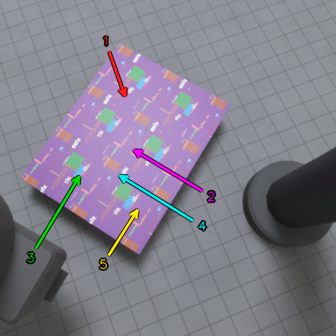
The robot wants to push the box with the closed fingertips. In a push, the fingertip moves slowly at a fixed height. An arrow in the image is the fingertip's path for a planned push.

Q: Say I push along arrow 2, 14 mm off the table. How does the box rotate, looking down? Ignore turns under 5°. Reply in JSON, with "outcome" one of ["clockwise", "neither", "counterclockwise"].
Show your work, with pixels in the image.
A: The push goes from (201, 190) to (134, 150).
In the image, it goes mostly left.
The center of mass is at (129, 146).
The push's line passes through the center of mass.
Pushing left, through the center of mass, slides it with almost no turn.
Answer: {"outcome": "neither"}
